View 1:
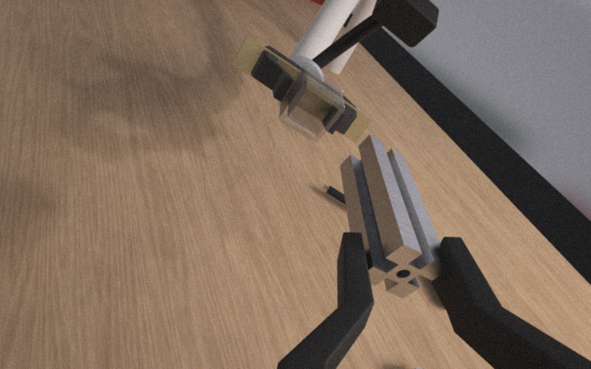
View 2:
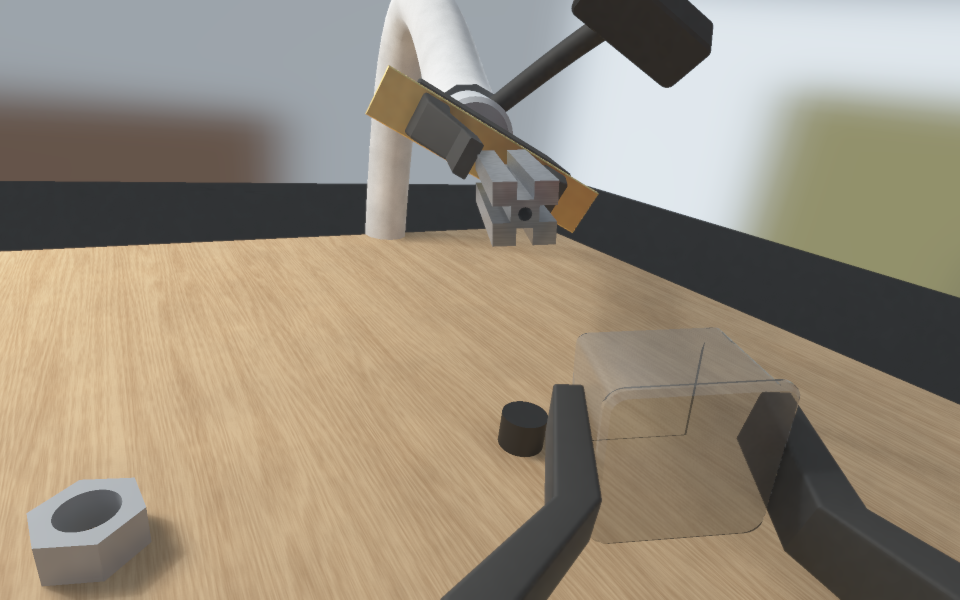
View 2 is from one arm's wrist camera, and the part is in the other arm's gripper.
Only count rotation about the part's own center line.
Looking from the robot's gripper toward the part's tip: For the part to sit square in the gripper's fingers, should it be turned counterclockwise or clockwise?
counterclockwise
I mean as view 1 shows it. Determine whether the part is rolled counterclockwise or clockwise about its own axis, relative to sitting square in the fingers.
clockwise
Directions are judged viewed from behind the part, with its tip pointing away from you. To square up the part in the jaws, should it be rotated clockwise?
no
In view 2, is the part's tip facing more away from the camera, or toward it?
toward
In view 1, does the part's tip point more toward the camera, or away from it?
away
